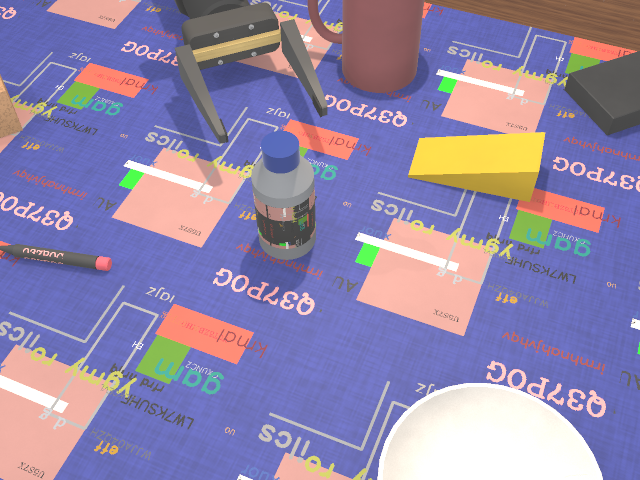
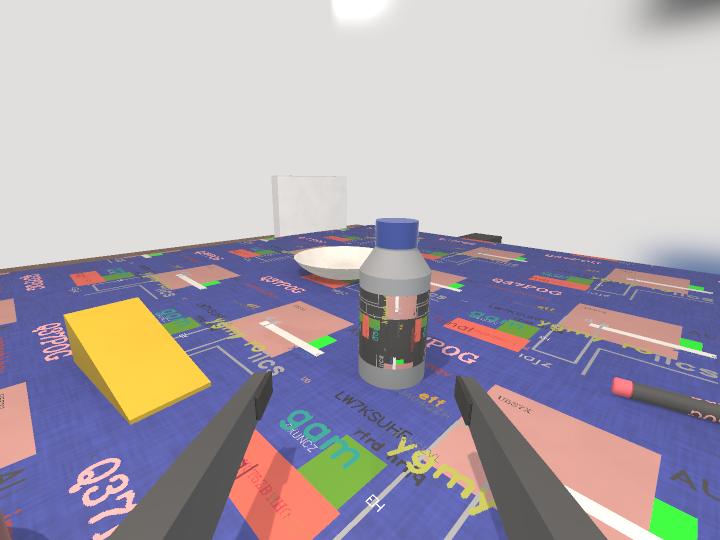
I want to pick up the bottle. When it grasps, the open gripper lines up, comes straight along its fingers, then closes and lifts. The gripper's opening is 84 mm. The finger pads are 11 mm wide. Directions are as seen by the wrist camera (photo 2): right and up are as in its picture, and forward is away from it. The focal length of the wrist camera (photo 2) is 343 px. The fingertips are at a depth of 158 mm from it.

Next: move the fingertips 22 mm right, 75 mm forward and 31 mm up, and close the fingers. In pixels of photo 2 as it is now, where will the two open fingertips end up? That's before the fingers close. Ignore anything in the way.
(333, 300) and (457, 302)

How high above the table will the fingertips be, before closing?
55 mm

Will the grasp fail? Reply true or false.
false

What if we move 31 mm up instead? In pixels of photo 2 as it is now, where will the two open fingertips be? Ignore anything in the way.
(272, 313) and (455, 317)

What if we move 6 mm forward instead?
(275, 377) and (451, 381)

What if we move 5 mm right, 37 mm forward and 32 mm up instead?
(298, 304) and (446, 306)

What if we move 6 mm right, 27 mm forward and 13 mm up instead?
(295, 340) and (451, 344)

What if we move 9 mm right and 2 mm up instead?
(292, 377) and (474, 381)

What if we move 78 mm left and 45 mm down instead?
(105, 478) and (285, 483)

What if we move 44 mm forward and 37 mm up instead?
(291, 294) and (434, 296)

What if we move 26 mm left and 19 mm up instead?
(216, 340) and (397, 344)
